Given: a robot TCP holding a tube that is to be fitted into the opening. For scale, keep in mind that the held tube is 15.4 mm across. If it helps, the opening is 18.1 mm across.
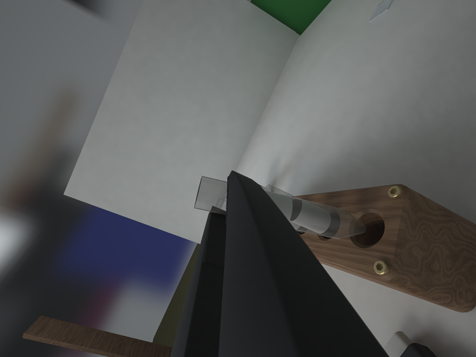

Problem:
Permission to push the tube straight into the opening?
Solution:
No. Swing the tube's back end 11 degrees up in the image and 4 degrees toward the camera, pivoting on its tip. Move the tube 1.2 mm up in the image. Then slide it straight in.
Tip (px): [363, 229]
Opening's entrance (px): [365, 227]
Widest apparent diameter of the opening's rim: 35 px
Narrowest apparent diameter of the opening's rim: 29 px
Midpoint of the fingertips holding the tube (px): [229, 196]
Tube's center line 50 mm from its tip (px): [272, 208]
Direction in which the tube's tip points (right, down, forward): [0.96, 0.23, 0.13]
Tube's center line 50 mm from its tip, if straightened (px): [281, 191]
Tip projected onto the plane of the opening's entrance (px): [365, 230]
